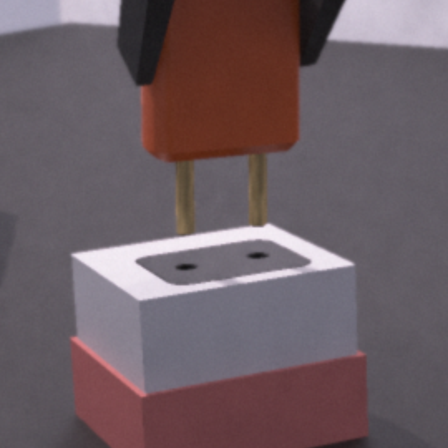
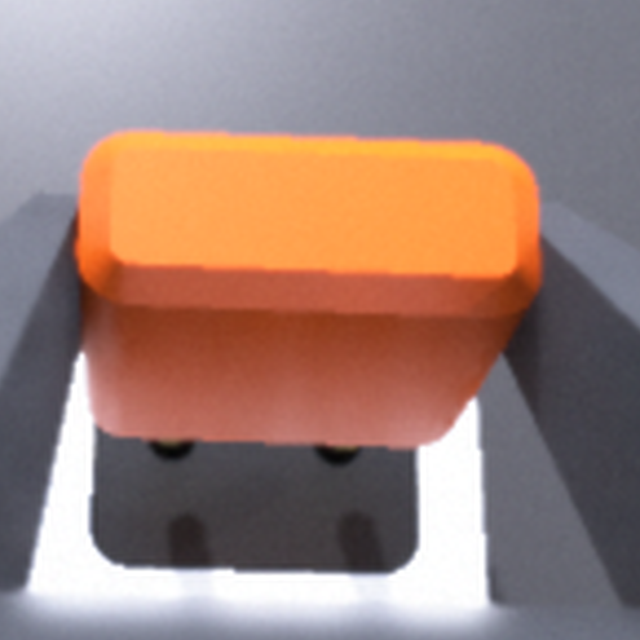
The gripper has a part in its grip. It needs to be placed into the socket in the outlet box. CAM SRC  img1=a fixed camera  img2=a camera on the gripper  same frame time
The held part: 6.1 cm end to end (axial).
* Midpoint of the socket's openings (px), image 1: (222, 261)
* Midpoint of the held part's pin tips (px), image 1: (222, 230)
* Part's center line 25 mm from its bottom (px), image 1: (221, 127)
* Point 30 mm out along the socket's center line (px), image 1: (216, 140)
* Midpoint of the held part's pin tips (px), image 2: (256, 429)
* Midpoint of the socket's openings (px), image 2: (254, 441)
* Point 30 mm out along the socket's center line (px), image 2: (264, 356)
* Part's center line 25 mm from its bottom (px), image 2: (275, 356)
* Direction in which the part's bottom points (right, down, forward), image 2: [-0.01, 0.44, 0.90]
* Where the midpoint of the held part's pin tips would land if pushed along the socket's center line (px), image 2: (254, 449)
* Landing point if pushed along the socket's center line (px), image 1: (223, 262)

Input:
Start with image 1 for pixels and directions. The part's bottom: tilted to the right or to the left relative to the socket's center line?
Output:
Left

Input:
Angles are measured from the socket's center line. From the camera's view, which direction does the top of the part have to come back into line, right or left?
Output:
Left

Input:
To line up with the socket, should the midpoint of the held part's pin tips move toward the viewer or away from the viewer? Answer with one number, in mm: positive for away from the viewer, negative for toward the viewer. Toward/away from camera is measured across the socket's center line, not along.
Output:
+0.9

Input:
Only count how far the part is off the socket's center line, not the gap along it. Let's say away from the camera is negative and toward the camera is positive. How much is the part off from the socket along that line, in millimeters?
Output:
+0.9 mm

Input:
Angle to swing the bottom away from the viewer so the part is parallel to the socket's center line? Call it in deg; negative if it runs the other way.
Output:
+1
